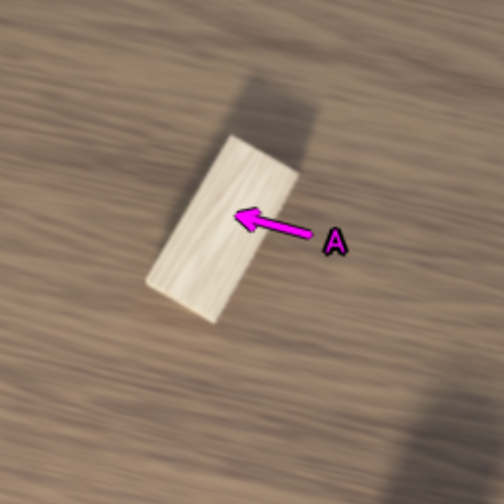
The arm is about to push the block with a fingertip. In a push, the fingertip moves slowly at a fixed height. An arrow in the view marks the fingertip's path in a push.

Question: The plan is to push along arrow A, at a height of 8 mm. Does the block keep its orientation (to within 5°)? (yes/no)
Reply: no
